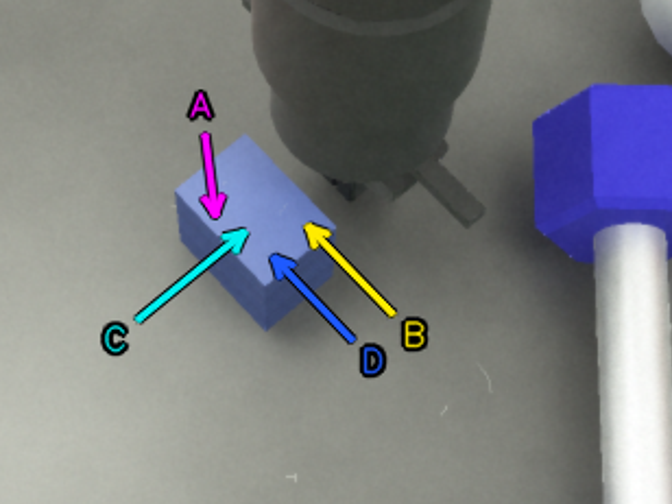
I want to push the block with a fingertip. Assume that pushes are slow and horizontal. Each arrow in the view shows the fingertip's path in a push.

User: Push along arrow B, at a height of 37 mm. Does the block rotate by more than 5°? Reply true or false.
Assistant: true
